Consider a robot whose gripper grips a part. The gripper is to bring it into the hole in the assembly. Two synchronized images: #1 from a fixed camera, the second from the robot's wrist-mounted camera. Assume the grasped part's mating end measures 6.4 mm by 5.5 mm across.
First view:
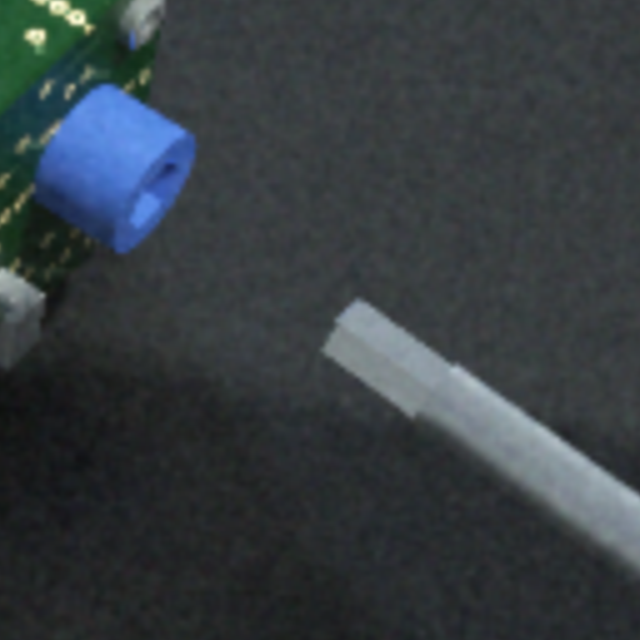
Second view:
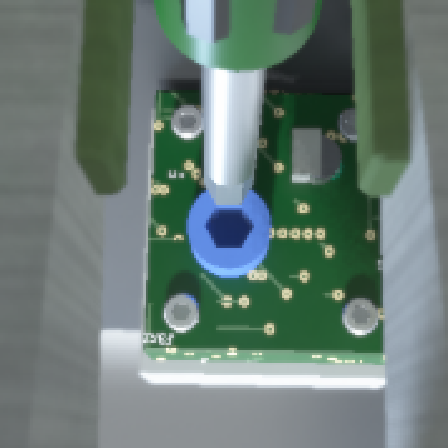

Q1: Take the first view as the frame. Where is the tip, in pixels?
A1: [340, 325]
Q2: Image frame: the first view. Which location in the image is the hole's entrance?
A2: [154, 194]
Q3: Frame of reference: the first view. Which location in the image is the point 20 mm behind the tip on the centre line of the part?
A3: [534, 466]
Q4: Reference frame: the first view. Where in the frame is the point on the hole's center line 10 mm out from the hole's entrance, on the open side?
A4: [249, 253]
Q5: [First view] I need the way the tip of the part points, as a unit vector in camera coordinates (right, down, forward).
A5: [-0.74, -0.57, 0.36]
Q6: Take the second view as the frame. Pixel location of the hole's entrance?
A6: [229, 225]
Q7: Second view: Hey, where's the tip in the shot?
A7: [228, 184]
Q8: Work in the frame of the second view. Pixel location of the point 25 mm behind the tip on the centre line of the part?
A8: [231, 118]
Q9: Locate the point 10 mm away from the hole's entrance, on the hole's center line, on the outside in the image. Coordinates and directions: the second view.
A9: [228, 212]
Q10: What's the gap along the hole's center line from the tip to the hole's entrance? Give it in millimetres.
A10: 20 mm
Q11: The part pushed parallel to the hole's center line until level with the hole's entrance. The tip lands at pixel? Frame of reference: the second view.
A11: [230, 213]
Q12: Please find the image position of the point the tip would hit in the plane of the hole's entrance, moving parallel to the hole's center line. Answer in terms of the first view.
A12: [152, 206]
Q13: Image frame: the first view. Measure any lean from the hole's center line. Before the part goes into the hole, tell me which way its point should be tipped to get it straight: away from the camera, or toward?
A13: Away
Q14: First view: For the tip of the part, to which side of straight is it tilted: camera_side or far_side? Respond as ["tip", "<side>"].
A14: ["tip", "camera_side"]
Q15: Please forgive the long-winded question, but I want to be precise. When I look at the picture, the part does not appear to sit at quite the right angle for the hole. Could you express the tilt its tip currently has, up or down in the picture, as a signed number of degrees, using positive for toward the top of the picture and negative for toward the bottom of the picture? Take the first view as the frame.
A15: +4°
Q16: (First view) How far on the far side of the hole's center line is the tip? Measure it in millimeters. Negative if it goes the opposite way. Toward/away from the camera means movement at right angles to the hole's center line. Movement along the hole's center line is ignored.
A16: 1
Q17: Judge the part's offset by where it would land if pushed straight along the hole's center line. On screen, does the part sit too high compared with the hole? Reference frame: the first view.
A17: No
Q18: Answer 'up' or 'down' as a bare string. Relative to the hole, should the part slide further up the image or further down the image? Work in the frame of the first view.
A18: up
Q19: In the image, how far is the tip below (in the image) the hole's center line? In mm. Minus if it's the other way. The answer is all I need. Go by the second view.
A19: -2
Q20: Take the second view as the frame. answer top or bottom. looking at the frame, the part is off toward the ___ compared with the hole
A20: top
